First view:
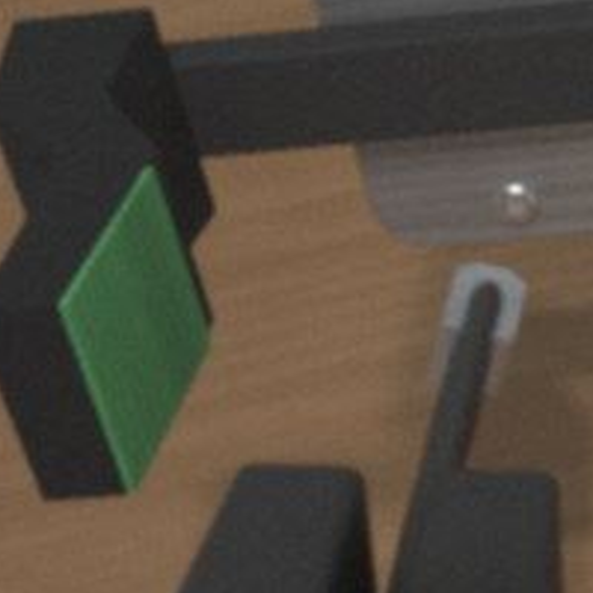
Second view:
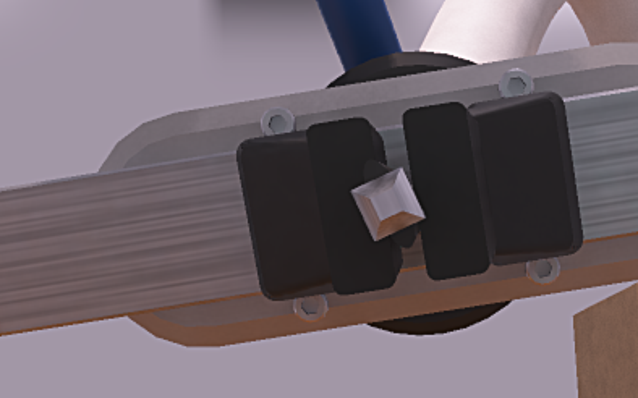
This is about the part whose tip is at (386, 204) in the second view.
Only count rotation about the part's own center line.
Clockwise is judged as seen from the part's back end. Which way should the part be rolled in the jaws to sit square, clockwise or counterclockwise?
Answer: Counterclockwise
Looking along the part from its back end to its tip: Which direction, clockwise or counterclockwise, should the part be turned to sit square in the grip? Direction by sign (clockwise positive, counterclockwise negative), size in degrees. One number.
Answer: -16
